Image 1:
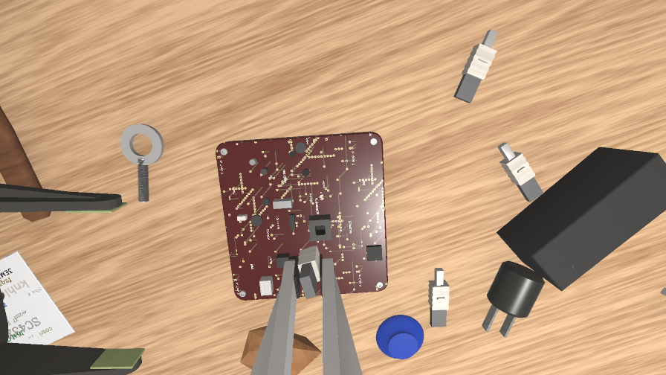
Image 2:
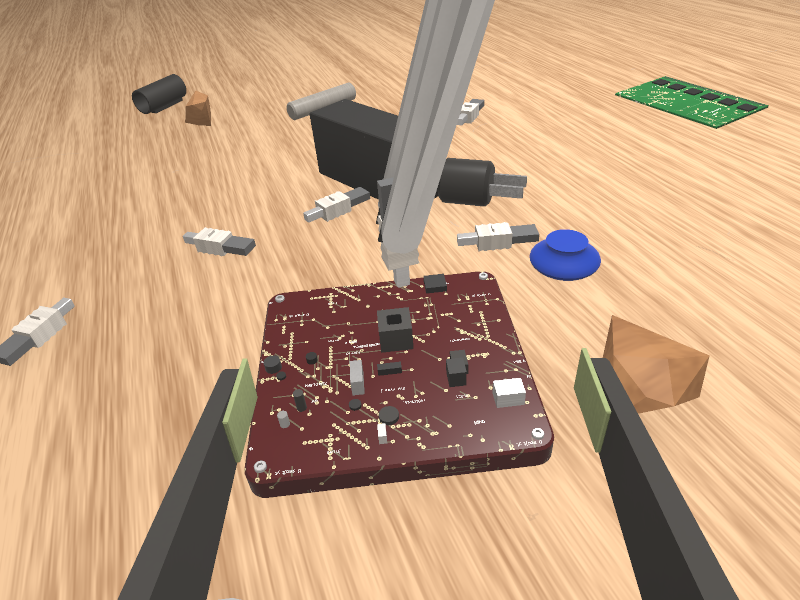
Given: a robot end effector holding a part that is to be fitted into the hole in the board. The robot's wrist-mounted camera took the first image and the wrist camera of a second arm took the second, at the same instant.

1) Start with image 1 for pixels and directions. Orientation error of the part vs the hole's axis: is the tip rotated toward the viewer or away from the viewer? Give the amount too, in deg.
0°
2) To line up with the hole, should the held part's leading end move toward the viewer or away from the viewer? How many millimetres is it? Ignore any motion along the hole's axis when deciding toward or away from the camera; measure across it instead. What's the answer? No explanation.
toward, 4.7 mm
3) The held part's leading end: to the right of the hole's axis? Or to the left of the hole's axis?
left
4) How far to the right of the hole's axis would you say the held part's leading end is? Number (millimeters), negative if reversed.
-3.2
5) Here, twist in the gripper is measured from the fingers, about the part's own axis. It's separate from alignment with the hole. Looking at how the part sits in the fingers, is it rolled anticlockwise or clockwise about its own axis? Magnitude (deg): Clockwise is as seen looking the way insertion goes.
Hard to tell from this view: somewhere between 7° anticlockwise and 35° anticlockwise. A closer look or another angle would help.
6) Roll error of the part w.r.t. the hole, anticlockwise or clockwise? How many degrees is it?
Can't tell exactly from this view: probably between 1° anticlockwise and 29° anticlockwise. A closer look or another angle would help.
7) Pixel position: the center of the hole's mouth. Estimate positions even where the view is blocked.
(320, 230)
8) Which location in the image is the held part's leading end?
(312, 250)
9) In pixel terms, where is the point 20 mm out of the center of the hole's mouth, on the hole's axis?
(319, 242)
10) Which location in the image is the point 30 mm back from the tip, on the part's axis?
(309, 276)
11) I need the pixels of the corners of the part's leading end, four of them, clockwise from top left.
(306, 247), (315, 245), (318, 253), (309, 256)
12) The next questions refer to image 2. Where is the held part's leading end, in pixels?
(402, 282)
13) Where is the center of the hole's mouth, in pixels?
(394, 319)
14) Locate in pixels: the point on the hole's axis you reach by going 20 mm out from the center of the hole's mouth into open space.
(389, 277)
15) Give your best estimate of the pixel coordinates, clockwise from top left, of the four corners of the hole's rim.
(386, 315), (400, 313), (401, 323), (387, 324)
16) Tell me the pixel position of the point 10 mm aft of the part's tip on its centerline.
(400, 259)
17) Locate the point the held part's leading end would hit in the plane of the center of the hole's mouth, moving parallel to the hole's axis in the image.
(405, 324)
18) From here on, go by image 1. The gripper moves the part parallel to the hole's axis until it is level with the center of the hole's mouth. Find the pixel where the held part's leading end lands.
(313, 237)
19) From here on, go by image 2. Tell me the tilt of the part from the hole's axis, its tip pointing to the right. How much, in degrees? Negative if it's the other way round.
0
